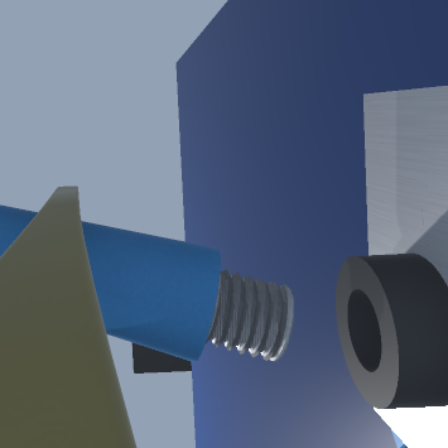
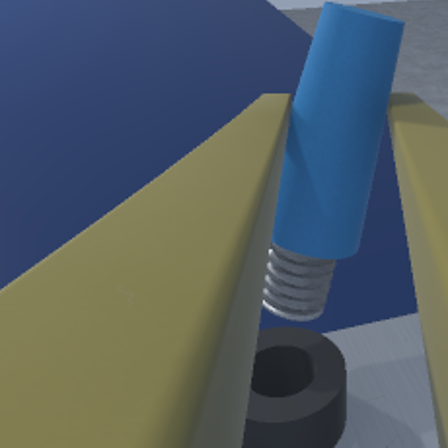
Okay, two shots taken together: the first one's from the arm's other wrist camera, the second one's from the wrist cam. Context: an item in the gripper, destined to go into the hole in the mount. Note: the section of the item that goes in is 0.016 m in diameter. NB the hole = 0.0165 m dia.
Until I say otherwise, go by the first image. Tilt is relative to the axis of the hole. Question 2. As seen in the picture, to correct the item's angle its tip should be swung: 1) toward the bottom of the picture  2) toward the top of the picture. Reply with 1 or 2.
2
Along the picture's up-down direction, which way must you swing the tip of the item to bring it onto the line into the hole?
Upward
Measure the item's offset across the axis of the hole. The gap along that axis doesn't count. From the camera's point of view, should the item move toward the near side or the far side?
Toward the far side.
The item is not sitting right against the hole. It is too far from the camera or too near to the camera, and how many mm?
Too near to the camera, by 1.6 mm.
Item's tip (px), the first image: (281, 323)
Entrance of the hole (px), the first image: (363, 329)
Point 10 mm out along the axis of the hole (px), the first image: (314, 331)
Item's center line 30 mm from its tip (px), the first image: (140, 287)
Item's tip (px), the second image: (290, 302)
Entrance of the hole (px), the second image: (280, 370)
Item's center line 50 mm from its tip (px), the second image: (345, 87)
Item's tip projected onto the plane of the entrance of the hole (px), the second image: (291, 370)
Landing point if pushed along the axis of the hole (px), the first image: (364, 319)
